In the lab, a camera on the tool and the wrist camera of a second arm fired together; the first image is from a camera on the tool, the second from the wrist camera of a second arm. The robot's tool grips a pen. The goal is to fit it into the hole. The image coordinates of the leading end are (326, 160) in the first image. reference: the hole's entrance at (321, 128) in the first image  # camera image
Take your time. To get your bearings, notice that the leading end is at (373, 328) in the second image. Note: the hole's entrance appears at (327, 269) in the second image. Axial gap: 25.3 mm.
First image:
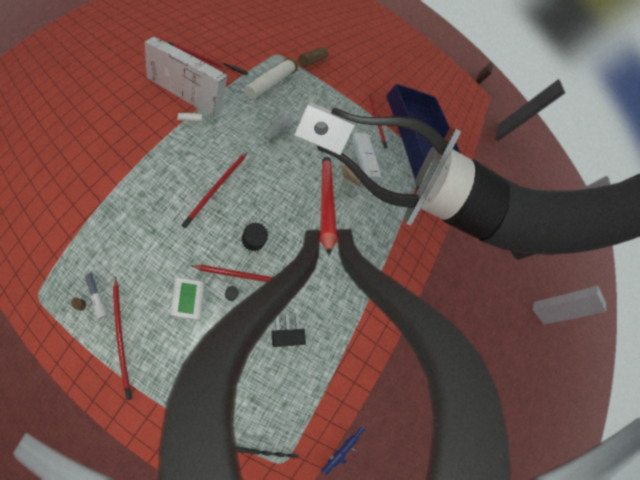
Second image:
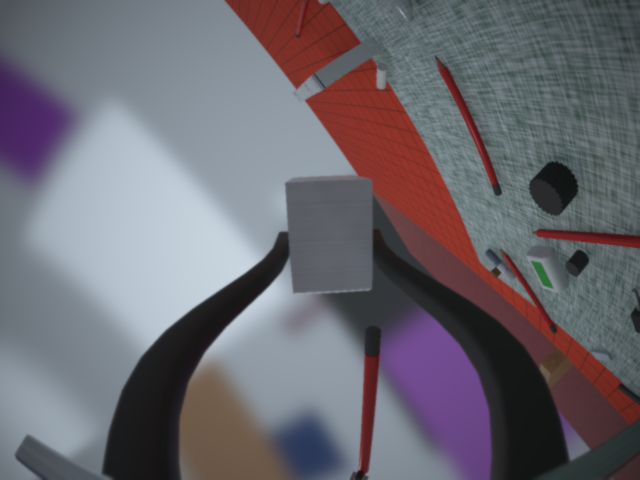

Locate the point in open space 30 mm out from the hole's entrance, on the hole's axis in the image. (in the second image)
(330, 325)

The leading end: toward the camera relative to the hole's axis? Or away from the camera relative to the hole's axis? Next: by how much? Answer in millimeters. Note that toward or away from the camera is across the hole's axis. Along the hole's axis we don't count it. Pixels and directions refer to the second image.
Toward, 11.2 mm

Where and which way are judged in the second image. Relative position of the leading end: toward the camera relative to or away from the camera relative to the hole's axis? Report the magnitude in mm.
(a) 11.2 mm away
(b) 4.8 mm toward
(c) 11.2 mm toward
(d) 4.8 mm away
c

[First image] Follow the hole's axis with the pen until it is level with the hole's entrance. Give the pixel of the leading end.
(326, 153)

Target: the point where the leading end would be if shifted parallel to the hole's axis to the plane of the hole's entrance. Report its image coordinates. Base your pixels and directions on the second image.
(374, 278)

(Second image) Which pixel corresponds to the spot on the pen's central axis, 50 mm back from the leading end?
(369, 402)
